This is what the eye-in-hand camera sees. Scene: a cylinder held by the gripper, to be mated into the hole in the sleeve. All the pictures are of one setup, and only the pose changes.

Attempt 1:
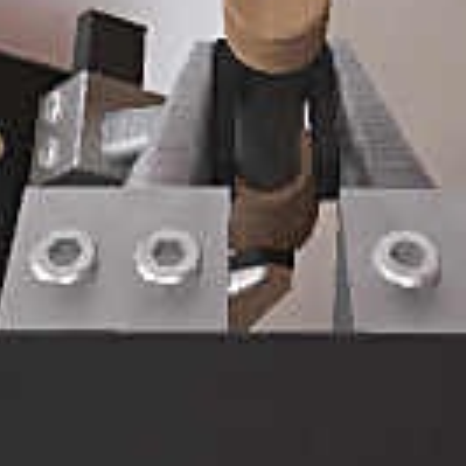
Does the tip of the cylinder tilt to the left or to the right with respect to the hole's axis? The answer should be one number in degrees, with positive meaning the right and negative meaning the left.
0

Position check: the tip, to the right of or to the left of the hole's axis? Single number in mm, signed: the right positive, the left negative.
0

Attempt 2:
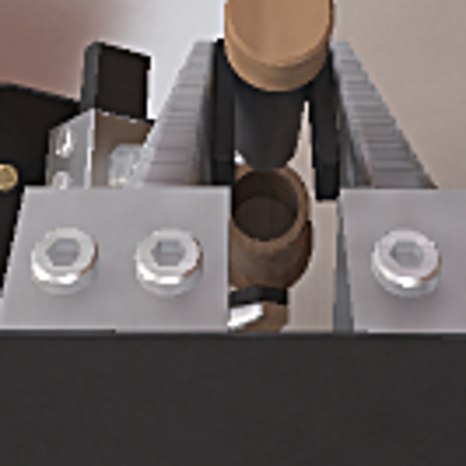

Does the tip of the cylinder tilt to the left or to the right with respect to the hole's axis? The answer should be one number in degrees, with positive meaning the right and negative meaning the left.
-1

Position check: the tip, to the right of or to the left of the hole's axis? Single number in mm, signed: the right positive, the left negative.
0

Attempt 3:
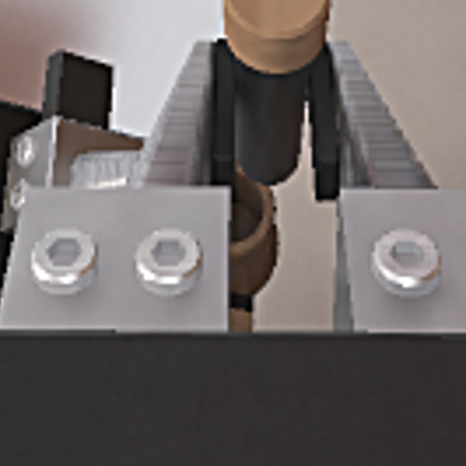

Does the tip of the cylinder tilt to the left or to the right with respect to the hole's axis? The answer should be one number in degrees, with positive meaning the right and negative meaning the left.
2

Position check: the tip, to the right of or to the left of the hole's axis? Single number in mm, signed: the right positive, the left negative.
5

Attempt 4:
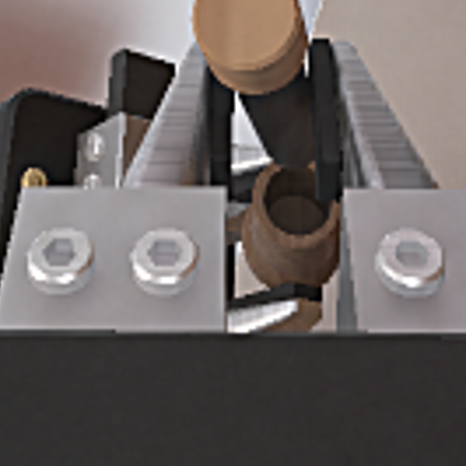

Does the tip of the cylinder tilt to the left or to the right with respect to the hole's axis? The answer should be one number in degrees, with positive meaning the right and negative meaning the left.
7

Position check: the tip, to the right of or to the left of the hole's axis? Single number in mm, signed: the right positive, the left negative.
-2

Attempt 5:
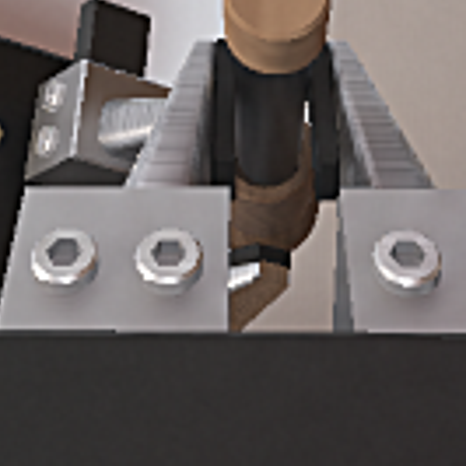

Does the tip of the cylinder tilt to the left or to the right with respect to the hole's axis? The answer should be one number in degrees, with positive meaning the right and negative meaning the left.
0

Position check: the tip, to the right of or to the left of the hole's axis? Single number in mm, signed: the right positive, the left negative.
1

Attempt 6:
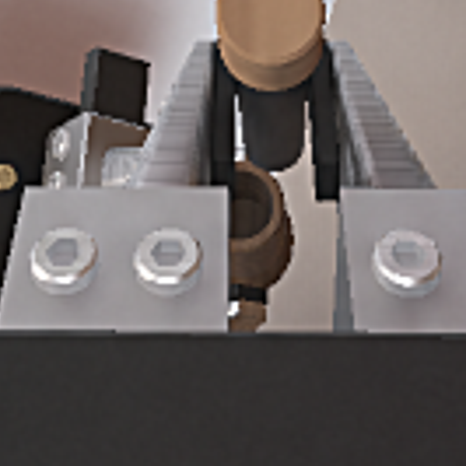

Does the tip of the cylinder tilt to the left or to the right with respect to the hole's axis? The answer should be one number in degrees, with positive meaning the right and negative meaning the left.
0

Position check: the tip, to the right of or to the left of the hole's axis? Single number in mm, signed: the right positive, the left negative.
5

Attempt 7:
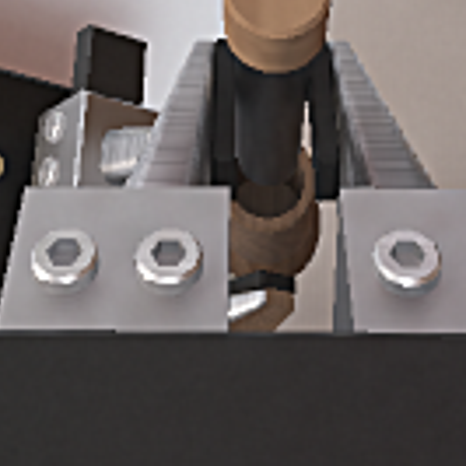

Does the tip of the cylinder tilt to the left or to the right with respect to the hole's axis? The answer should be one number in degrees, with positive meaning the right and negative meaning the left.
0

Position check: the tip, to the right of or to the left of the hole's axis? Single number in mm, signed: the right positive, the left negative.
0
